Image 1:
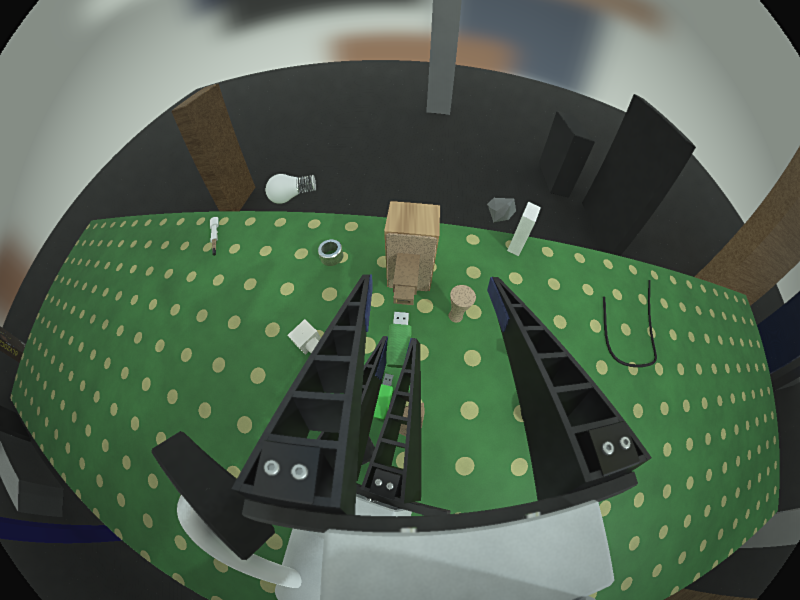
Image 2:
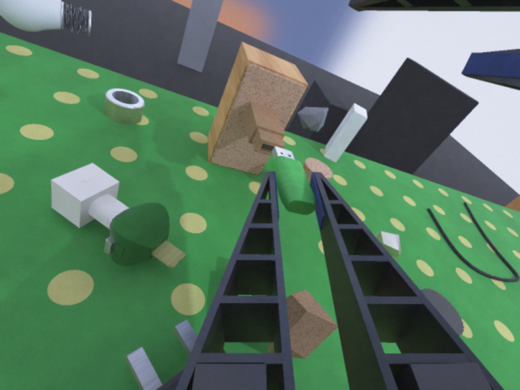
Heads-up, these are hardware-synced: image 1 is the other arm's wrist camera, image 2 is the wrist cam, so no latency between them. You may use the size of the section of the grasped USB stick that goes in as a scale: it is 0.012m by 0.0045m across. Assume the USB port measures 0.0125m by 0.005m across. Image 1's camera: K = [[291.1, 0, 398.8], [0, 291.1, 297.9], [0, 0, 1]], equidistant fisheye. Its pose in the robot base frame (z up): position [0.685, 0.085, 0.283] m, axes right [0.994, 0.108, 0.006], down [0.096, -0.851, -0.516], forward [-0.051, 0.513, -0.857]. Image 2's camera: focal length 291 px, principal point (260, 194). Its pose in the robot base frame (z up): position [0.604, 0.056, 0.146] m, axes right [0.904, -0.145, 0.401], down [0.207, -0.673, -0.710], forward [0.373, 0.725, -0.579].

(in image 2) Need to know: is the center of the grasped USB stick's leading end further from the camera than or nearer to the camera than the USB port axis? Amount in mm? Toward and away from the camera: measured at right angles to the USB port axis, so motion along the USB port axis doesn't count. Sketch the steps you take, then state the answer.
Image 2: leading end at (281, 151), USB port at (270, 149)
Image 1: leading end at (401, 313), USB port at (403, 301)
Let g be the gap along the axis, d the offset away from image 2's camera, and s the offset to the right in image 2
s ≈ 6.5 mm
In image 2 it looks 3.6 mm out along the axis: 0.58 g + 0.82 d - 0.02 s = 3.6
In image 1 it looks 9.8 mm out along the axis: 0.86 g + 0.37 d - 0.35 s = 9.8
Solving: g = 17.4 mm, d = -7.7 mm
Final answer: nearer, 7.7 mm
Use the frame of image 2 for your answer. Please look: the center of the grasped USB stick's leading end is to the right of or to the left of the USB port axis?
right
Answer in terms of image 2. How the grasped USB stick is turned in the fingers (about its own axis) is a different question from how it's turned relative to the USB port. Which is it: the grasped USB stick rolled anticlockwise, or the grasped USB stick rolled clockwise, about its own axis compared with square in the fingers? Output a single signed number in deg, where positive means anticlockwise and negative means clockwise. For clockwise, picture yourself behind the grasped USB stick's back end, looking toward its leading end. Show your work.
Across its leading end, its midline runs from (273, 148) to (290, 154)
Square in the fingers, that would run from (271, 152) to (291, 150)
So it's rolled about 25° clockwise
Final answer: -25
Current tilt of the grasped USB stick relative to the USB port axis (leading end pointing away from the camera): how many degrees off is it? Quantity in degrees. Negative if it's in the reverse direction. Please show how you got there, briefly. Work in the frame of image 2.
If it were straight, the grasped USB stick would be seen about 37° from end-on
It's seen about 40° from end-on
Its back end leans 40 - 37 = 3° further from the camera, so its leading end points nearer to the camera
Final answer: -3
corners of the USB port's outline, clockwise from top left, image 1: (396, 299), (410, 300), (410, 303), (396, 302)
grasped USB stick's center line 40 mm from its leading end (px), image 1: (397, 359)
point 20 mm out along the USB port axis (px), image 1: (401, 321)
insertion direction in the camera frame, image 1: [0.11, -0.85, 0.51]
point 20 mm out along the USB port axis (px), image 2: (275, 167)
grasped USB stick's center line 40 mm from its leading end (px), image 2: (298, 199)
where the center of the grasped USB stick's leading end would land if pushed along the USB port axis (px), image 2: (276, 136)
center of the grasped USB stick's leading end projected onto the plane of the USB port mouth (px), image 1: (403, 295)
